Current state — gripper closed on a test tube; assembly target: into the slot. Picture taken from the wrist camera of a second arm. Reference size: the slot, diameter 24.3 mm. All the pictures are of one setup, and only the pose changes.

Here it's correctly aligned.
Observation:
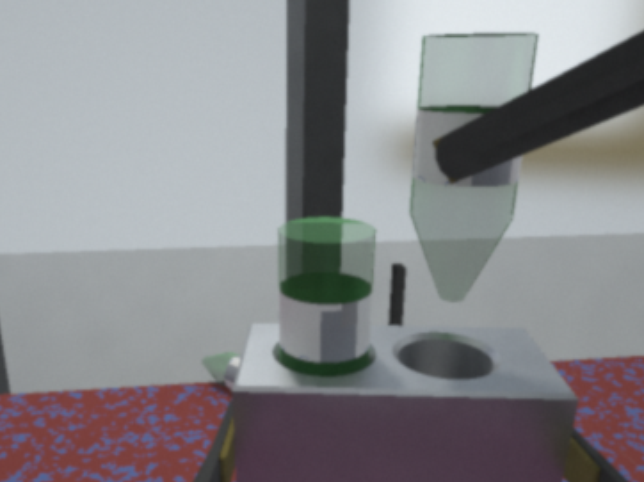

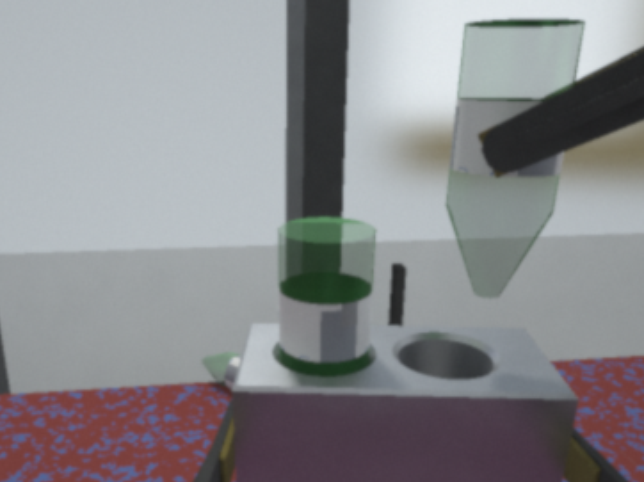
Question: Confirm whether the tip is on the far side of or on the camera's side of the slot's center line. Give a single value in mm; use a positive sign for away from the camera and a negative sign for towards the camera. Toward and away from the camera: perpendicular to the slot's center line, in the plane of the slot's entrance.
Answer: -0.6
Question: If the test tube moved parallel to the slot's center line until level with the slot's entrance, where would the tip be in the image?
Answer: (478, 359)
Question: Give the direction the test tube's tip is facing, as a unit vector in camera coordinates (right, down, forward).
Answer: [-0.01, 0.94, 0.35]

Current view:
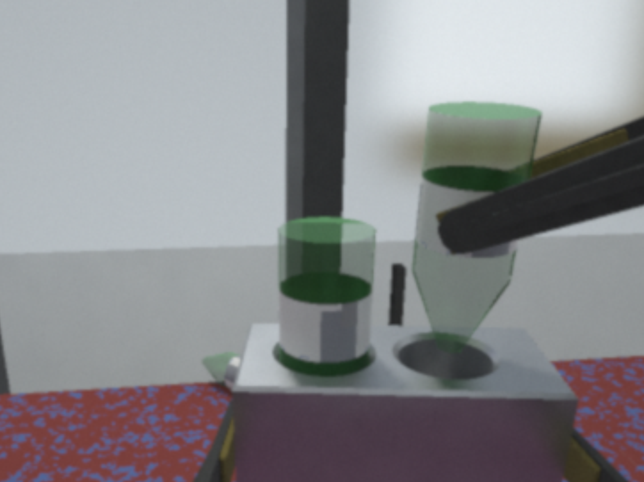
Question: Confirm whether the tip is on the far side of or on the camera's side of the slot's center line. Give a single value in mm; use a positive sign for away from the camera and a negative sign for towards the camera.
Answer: 2.3
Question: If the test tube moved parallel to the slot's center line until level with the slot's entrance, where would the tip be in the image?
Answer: (449, 350)
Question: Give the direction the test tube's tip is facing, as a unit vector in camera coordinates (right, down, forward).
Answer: [0.00, 0.90, 0.45]

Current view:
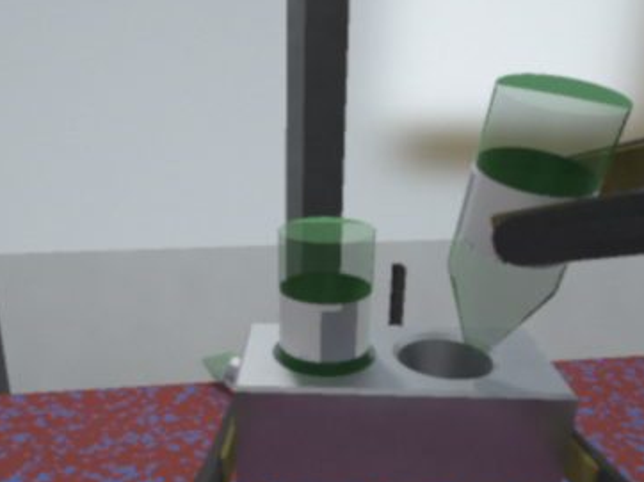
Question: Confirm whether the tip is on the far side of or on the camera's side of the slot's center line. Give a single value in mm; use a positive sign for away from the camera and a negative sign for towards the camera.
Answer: -8.7
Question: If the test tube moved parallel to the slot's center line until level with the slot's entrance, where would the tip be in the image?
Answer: (473, 373)
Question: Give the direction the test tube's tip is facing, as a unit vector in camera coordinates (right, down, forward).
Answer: [-0.06, 0.80, 0.59]
